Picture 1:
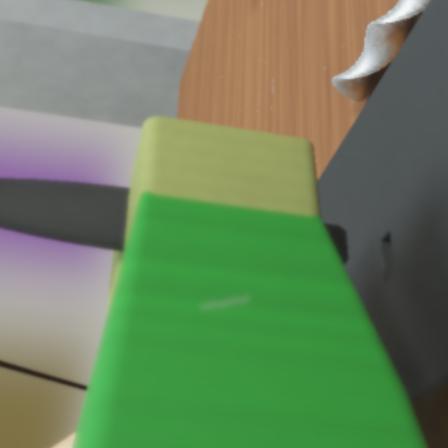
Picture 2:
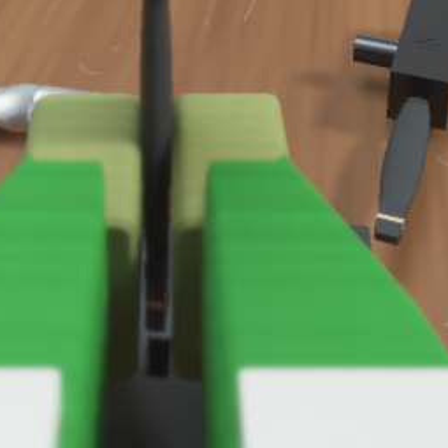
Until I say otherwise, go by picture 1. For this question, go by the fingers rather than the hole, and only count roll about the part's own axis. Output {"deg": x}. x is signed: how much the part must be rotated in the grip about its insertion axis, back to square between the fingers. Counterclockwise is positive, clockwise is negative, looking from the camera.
{"deg": 6}
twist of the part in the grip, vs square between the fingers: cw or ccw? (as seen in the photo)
cw
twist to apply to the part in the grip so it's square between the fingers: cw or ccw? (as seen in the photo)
ccw
